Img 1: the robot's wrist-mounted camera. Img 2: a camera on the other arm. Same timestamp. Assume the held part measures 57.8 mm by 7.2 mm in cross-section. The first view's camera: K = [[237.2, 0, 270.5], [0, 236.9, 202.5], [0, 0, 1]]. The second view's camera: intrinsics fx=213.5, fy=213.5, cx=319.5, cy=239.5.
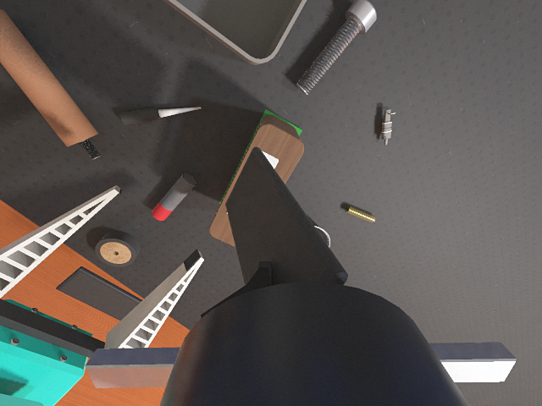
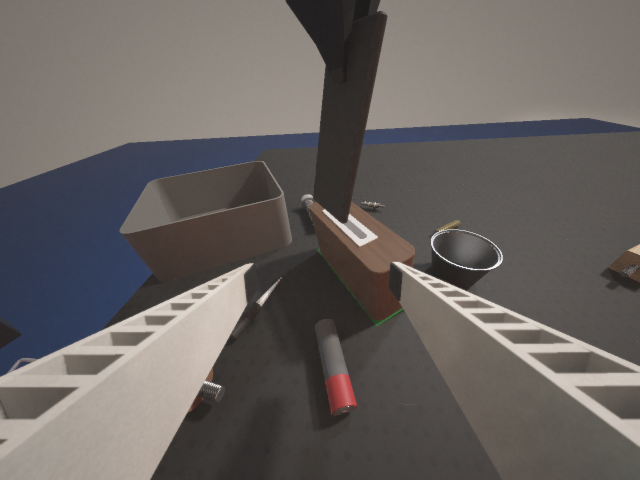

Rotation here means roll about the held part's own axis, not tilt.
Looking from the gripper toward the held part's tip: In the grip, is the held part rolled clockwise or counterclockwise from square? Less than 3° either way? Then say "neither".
clockwise
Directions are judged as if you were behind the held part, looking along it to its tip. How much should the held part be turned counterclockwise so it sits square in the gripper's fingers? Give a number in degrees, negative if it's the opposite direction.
+30
